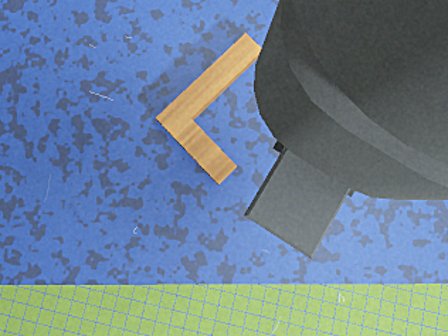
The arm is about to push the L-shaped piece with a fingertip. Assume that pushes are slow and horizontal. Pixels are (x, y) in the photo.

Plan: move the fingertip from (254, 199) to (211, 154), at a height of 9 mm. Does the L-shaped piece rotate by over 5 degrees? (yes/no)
yes
